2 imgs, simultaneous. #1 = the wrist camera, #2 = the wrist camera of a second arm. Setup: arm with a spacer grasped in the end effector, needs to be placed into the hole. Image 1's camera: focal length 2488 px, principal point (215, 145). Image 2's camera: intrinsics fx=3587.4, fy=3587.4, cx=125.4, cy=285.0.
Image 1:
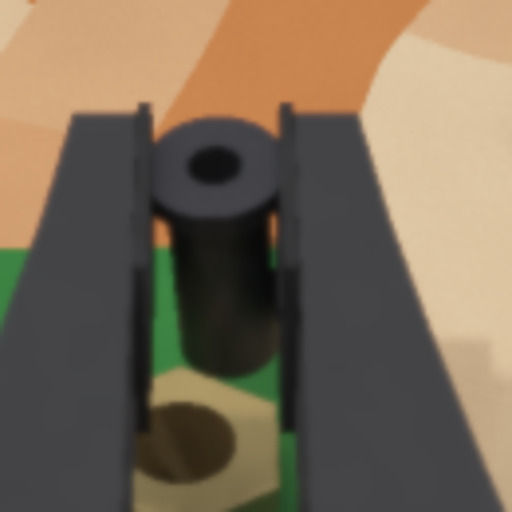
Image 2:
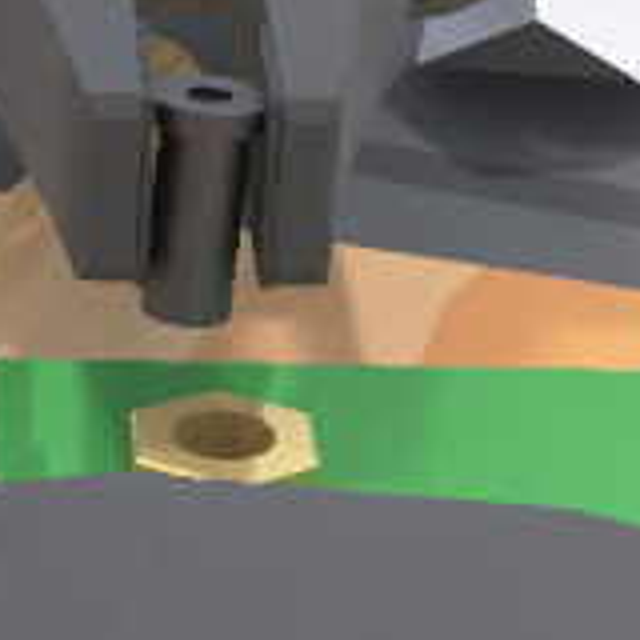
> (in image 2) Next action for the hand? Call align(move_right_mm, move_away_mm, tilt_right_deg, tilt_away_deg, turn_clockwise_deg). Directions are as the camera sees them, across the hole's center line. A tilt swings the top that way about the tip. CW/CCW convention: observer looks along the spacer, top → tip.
align(3.6, 0.0, -3, -4, 0)
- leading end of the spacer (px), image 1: (229, 341)
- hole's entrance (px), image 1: (180, 442)
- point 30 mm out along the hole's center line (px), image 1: (176, 128)
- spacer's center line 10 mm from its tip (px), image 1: (221, 244)
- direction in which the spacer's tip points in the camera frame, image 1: [0.06, 0.72, 0.69]
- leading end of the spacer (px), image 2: (185, 310)
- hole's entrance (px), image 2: (223, 435)
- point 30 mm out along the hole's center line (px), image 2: (245, 80)
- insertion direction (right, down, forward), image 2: [-0.04, 0.90, 0.43]
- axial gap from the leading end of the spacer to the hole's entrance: 10.6 mm
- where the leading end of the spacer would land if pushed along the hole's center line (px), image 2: (178, 432)
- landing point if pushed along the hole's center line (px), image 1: (228, 445)
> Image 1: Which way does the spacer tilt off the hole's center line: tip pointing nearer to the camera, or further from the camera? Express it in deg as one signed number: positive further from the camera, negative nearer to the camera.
4
